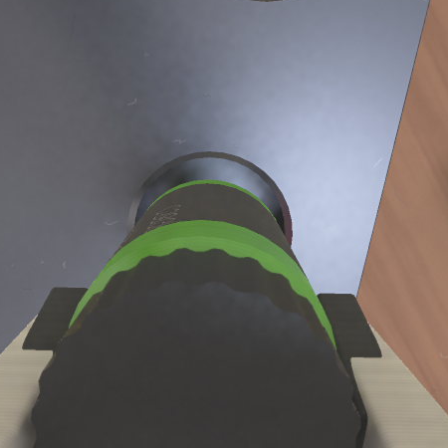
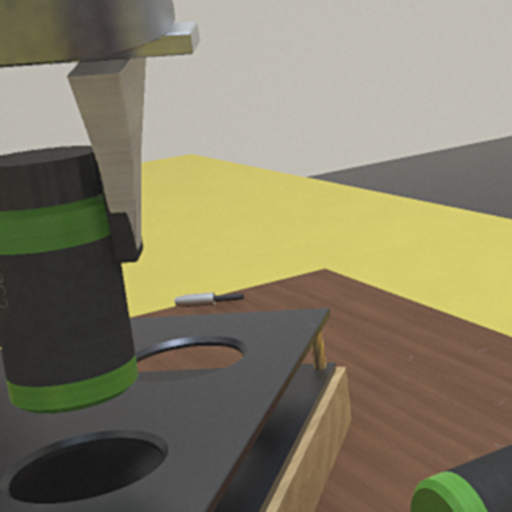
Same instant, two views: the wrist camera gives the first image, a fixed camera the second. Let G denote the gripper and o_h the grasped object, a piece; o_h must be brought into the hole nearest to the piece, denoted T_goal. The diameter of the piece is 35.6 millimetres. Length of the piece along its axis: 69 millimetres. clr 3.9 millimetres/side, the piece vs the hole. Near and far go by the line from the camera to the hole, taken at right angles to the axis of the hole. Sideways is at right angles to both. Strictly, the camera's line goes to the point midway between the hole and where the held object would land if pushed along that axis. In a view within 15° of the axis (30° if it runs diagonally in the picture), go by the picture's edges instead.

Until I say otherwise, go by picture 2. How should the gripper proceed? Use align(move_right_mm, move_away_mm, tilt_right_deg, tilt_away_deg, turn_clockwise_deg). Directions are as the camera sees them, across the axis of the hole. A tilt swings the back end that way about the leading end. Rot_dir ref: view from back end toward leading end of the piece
align(-0.4, -1.2, 0, 0, 0)
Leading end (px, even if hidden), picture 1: [208, 252]
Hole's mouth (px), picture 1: [209, 234]
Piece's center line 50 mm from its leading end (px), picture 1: [201, 349]
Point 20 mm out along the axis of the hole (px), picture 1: [208, 254]
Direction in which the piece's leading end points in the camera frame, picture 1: [0.03, -0.19, 0.98]
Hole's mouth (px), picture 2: [86, 464]
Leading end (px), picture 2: [76, 391]
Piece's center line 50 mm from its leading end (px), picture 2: [48, 223]
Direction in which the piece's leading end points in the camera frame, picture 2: [0.09, 0.98, 0.19]
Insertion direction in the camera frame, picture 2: [0.09, 0.98, 0.19]
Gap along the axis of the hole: 22.1 mm
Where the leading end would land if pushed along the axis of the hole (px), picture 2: [87, 462]
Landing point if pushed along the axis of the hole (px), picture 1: [209, 230]
